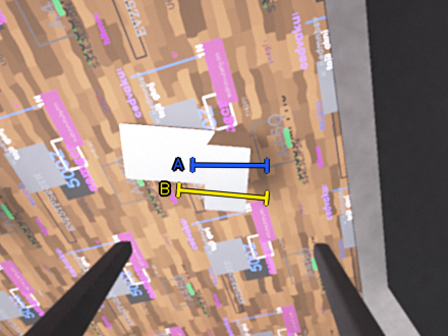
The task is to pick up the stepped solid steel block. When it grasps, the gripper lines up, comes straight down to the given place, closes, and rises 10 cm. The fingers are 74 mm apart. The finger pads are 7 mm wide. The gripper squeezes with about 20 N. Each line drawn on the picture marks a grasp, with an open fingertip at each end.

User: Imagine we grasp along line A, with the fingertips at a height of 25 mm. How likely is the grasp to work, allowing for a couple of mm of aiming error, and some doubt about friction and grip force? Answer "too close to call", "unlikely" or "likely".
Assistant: likely
